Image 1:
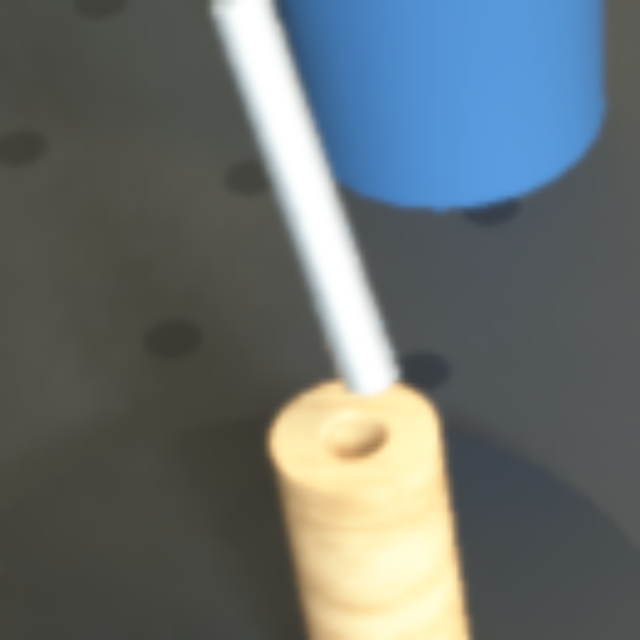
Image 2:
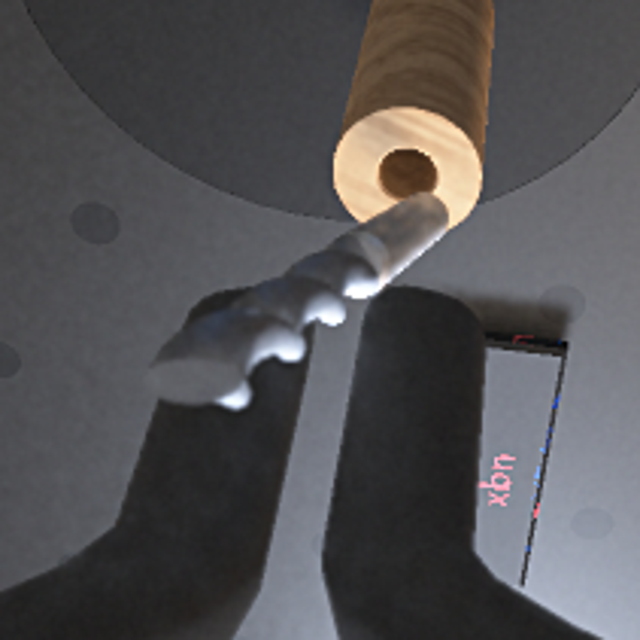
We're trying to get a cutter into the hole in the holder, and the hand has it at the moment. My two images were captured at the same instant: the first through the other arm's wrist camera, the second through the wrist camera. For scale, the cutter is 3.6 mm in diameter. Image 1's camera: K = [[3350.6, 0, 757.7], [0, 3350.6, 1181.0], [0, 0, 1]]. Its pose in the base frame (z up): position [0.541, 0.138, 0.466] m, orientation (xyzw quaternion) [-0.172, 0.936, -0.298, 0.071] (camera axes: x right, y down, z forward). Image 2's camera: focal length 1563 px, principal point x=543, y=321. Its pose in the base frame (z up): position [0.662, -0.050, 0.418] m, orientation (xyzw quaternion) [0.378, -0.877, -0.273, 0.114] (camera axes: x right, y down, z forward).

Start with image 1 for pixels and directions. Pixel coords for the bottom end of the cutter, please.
x=373, y=387
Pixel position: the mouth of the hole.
x=354, y=435
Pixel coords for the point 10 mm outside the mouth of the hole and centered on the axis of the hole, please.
x=334, y=312
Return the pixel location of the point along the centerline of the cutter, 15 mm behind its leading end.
x=293, y=158
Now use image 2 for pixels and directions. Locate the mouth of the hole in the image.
x=407, y=175
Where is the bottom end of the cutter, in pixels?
x=424, y=217
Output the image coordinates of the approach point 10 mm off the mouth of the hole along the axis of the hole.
x=395, y=248
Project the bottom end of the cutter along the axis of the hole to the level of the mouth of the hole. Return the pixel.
x=428, y=187
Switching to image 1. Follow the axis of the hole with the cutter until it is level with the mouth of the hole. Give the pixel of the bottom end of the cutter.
x=381, y=438
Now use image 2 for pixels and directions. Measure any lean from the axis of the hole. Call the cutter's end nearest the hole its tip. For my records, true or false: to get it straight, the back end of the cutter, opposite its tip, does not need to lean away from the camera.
False
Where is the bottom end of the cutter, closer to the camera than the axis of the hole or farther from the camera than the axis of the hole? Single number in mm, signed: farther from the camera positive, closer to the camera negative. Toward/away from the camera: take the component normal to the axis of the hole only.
0.8
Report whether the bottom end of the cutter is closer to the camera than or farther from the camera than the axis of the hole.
farther
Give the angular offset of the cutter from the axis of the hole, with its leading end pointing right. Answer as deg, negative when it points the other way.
8
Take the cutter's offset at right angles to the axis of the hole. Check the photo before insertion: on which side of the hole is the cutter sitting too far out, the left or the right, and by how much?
The right, 1.6 mm
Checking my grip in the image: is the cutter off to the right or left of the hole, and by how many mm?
Right, 1.6 mm
